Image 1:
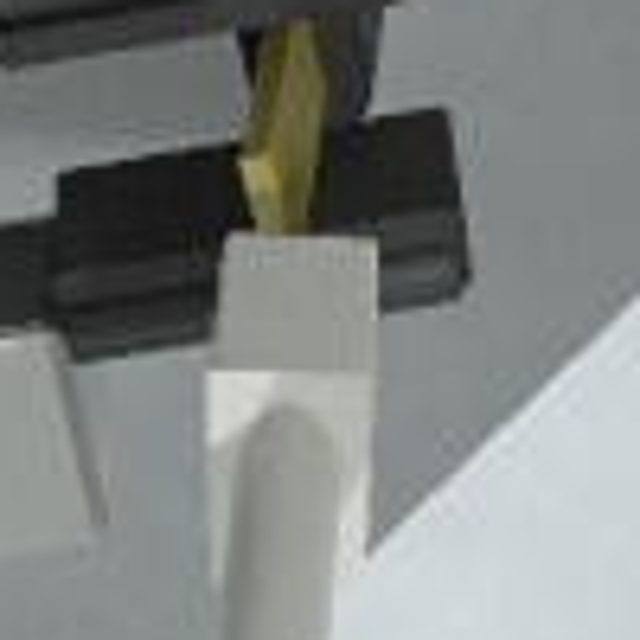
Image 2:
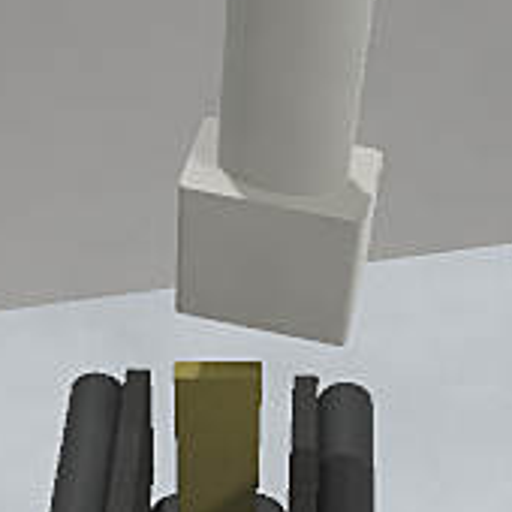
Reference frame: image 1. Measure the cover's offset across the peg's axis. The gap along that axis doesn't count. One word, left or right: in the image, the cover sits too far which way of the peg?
right

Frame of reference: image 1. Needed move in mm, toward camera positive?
3 mm

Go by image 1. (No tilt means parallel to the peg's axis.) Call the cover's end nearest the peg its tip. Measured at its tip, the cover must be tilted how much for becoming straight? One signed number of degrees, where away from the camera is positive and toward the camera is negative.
+2°

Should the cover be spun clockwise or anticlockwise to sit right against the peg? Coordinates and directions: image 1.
anticlockwise

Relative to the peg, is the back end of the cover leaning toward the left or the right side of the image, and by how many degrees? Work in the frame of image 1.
Toward the right side, 2 degrees

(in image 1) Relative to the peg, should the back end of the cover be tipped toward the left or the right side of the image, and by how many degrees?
Toward the left side, 2 degrees

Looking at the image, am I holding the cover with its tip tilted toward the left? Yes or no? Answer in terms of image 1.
Yes
